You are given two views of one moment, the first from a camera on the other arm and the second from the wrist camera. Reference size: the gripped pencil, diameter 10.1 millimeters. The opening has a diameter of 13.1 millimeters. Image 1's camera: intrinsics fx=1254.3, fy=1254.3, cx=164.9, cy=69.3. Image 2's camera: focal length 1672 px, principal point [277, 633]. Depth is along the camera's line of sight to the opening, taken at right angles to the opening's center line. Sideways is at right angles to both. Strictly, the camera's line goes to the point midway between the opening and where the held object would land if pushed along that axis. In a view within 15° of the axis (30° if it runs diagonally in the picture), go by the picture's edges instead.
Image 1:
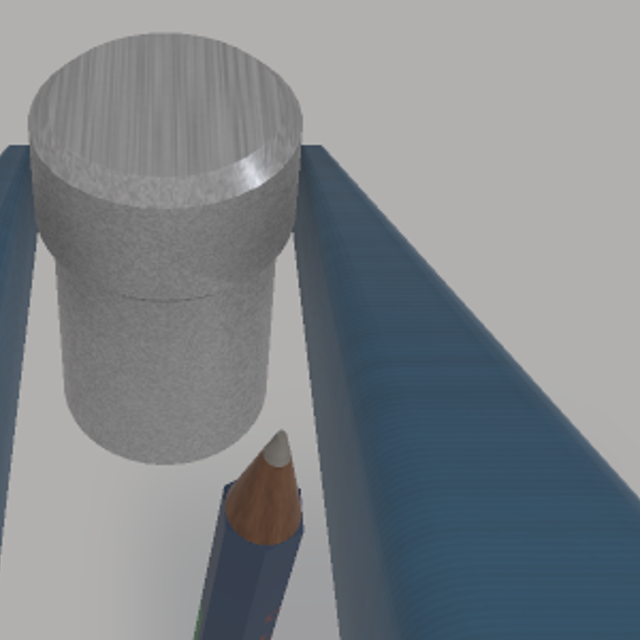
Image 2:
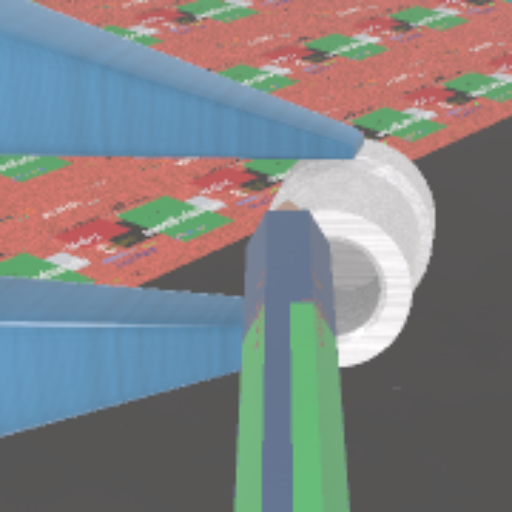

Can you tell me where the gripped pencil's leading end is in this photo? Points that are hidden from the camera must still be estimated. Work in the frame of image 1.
[282, 434]
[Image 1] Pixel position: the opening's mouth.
[165, 379]
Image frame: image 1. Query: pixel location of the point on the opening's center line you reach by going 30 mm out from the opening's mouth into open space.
[165, 544]
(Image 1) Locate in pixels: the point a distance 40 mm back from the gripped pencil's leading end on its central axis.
[239, 602]
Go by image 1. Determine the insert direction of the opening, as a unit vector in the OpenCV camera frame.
[0.00, -0.81, -0.59]
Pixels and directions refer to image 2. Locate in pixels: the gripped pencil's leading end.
[287, 203]
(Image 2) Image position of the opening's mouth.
[331, 290]
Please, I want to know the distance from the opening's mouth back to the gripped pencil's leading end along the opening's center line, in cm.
0.21 cm
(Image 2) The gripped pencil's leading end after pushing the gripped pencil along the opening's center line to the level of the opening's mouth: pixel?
[289, 199]
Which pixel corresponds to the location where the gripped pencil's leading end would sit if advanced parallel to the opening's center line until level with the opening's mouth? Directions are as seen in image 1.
[283, 421]
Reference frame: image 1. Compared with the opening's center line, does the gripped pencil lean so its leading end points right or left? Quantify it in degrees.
Right, 4°
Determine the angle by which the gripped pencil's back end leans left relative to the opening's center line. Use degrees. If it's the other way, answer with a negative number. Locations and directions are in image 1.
4
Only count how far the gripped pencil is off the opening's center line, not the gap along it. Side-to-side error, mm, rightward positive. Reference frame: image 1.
12.4 mm
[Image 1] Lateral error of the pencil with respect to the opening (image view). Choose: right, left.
Right
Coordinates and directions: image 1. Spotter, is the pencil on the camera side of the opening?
Yes
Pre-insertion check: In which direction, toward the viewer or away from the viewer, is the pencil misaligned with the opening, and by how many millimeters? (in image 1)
Toward the viewer, 4.6 mm
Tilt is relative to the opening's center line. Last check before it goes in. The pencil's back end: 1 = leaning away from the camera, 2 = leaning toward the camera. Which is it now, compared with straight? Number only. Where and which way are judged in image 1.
1
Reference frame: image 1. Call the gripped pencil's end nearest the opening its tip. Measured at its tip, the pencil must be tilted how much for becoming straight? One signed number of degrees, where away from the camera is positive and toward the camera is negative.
+7°
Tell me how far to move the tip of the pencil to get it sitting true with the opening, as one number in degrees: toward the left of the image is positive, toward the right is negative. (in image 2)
-8°
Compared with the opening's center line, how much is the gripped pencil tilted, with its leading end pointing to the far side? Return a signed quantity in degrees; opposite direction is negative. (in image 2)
-1
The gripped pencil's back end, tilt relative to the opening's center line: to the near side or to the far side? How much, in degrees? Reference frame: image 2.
Far side, 1°
